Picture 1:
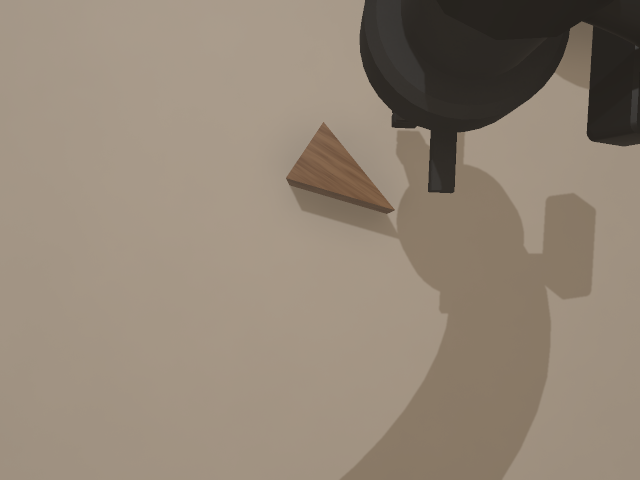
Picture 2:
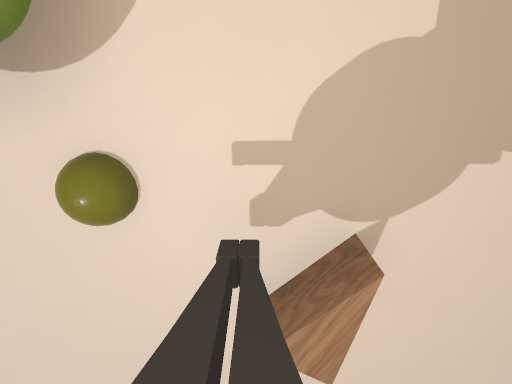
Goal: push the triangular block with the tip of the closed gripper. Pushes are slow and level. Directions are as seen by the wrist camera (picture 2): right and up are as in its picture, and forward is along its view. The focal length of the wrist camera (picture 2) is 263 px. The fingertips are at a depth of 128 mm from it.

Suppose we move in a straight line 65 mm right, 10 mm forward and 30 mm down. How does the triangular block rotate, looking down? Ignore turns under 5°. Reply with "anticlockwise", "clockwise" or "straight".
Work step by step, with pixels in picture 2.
The push goes from [240, 254] to [365, 307].
In picture 2, it goes mostly right.
The center of mass is at [315, 312]. Projected to the push's height, it's at [319, 326].
The push's line passes above the center of mass.
Pushing right, above the center of mass, turns it clockwise.
Answer: clockwise

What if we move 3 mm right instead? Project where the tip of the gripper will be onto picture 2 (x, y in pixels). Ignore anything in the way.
[246, 254]

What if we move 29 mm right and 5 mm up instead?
[300, 243]
